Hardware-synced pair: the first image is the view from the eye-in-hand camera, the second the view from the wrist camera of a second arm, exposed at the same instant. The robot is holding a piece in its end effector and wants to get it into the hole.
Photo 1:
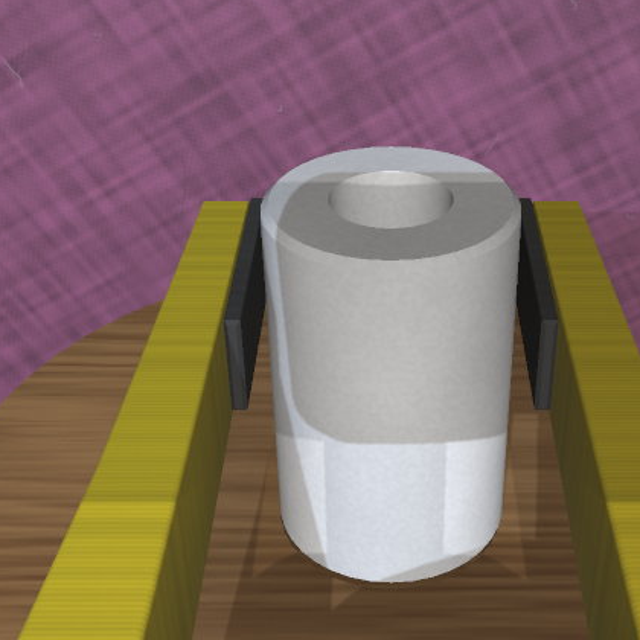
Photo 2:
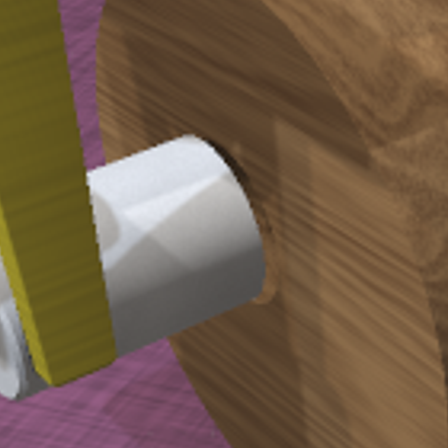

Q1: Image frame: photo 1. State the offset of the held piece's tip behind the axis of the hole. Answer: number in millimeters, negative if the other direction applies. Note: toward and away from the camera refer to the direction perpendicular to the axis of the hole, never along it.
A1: -1.7
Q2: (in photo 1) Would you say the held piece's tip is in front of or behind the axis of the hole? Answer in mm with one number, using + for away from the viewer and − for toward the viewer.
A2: -1.7
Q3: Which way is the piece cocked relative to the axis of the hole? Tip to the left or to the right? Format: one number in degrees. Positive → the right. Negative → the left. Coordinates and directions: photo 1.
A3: 0
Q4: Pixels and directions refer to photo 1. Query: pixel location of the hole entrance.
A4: (390, 504)
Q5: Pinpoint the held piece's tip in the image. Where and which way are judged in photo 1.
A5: (391, 499)
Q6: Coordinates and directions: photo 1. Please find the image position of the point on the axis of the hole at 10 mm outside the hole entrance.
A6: (390, 455)
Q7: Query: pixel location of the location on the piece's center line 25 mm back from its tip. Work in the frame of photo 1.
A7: (391, 365)
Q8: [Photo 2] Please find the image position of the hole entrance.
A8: (230, 222)
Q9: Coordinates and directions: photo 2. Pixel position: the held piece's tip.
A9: (217, 219)
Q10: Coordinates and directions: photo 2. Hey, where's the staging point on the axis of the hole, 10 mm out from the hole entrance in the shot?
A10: (186, 239)
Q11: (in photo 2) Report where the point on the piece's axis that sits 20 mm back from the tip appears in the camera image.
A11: (127, 256)
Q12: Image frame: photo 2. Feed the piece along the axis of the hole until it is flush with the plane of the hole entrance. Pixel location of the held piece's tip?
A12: (229, 214)
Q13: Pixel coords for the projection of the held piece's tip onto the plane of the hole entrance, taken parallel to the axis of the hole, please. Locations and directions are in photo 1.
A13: (391, 512)
